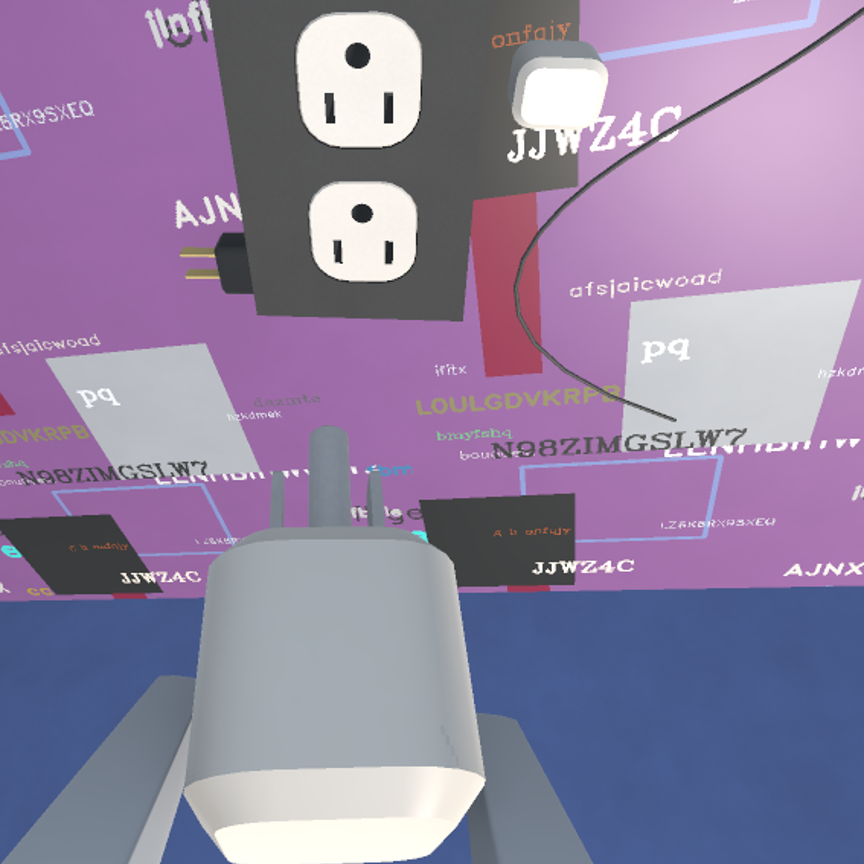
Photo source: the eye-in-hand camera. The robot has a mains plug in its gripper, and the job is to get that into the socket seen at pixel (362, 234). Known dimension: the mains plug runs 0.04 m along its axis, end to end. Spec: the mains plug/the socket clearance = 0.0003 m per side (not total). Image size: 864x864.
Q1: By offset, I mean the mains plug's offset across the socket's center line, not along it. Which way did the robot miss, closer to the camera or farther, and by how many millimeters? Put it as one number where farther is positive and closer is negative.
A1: -19.8 mm
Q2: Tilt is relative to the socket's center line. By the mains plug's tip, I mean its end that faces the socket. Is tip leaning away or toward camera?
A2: toward
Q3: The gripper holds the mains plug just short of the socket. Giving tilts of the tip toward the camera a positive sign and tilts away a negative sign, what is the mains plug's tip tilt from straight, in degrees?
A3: +6°
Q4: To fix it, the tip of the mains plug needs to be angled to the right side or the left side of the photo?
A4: It needs to be angled to the right side.
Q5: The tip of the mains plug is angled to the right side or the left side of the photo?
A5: It is angled to the left side.
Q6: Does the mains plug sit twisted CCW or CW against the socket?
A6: It sits twisted 5° CW.
